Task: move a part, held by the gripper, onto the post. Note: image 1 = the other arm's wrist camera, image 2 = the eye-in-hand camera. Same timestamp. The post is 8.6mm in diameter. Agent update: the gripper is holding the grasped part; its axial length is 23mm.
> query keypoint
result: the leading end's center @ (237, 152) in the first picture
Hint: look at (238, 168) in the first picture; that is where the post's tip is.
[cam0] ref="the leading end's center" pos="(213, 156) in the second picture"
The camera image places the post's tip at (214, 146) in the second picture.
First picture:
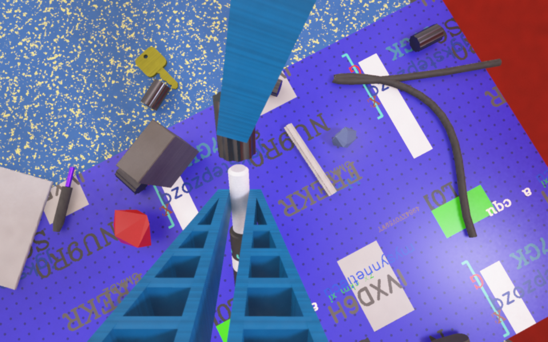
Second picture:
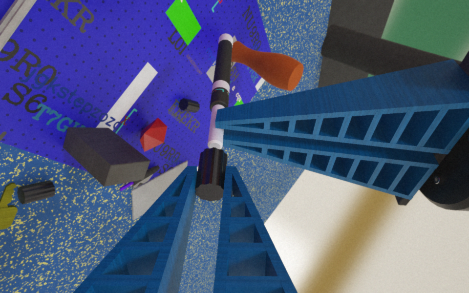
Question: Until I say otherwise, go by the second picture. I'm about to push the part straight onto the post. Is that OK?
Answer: Yes. It's lined up and straight, so slide it straight on.
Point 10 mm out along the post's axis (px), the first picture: (236, 147)
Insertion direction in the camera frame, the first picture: [0.00, 0.85, 0.53]
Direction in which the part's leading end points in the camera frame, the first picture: [0.00, 0.85, 0.53]
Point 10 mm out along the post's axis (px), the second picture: (213, 160)
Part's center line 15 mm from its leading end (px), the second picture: (211, 178)
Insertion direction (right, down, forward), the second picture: [0.03, -0.72, 0.69]
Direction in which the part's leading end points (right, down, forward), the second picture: [0.03, -0.72, 0.69]
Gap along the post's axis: 0.008 m
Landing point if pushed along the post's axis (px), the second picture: (214, 146)
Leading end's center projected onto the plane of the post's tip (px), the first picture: (238, 168)
